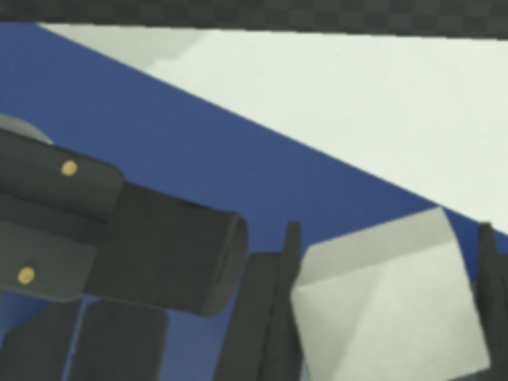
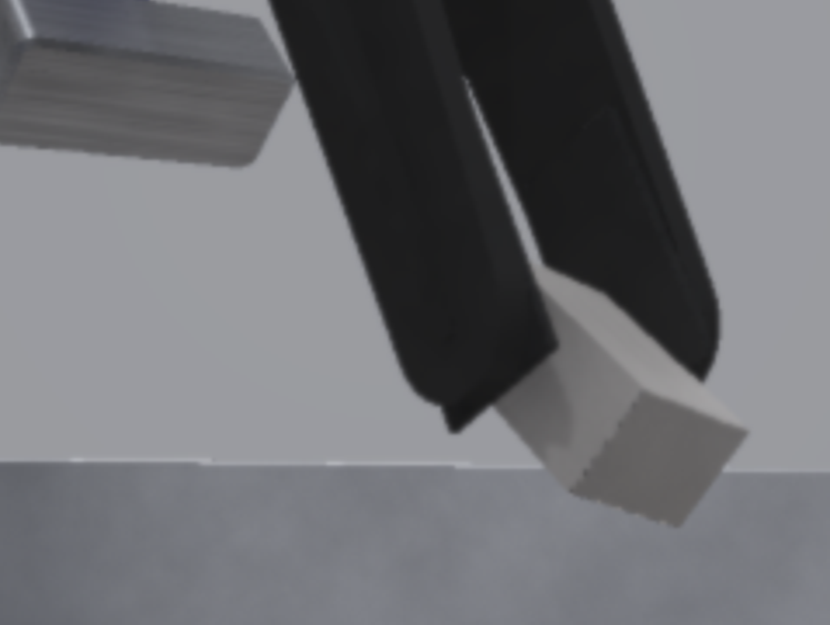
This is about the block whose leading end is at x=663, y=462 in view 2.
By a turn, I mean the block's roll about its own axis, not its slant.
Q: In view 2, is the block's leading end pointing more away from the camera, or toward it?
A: Toward
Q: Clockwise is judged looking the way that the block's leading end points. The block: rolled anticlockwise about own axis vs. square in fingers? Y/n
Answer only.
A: Yes
